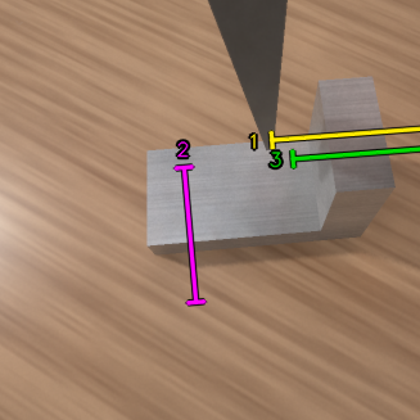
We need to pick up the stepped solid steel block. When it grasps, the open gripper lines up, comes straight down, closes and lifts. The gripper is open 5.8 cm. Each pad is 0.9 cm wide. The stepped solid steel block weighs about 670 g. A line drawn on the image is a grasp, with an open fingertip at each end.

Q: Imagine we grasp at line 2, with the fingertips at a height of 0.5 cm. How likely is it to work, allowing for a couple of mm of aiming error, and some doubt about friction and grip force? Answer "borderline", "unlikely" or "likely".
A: unlikely
